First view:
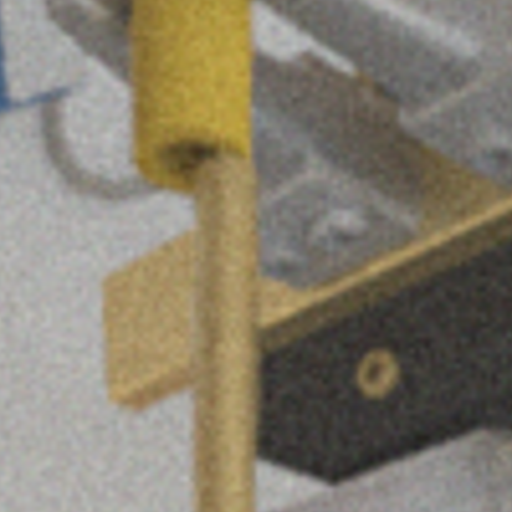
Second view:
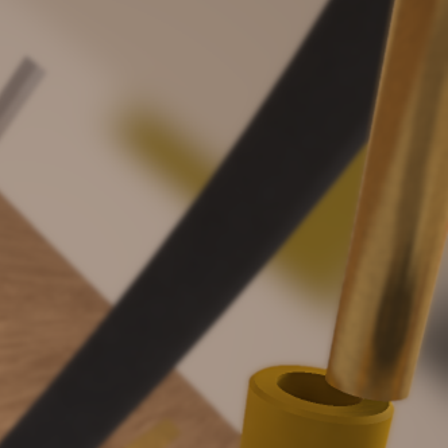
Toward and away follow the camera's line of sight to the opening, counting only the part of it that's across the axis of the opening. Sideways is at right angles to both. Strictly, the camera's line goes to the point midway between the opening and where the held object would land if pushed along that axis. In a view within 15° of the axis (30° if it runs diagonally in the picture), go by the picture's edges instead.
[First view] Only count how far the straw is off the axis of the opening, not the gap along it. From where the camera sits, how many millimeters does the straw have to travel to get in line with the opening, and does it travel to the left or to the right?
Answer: 3 mm, to the left
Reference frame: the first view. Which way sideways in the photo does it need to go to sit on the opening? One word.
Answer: left
